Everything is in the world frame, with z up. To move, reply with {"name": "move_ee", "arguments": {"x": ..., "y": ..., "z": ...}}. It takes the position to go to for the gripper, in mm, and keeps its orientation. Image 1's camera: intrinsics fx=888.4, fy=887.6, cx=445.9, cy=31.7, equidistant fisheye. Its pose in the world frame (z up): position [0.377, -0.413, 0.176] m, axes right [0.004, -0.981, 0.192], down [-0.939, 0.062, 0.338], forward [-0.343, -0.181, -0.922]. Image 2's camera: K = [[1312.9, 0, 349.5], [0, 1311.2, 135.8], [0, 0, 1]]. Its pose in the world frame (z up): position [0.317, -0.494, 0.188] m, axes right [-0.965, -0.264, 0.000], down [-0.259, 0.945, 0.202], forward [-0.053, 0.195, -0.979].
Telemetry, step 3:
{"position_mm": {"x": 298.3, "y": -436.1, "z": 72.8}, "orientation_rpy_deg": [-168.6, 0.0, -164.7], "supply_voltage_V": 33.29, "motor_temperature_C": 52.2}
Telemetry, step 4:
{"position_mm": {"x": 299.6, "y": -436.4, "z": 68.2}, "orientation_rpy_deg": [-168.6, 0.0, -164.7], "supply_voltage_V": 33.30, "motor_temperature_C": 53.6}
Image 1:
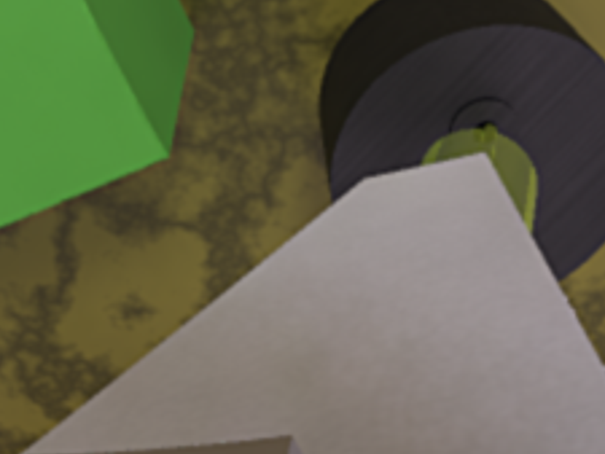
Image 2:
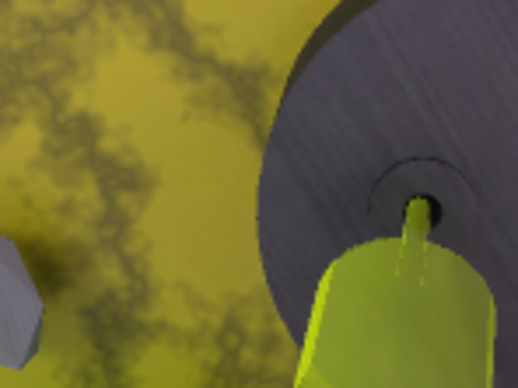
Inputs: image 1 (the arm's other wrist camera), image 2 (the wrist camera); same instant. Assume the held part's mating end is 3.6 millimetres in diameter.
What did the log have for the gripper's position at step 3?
{"x": 298.3, "y": -436.1, "z": 72.8}
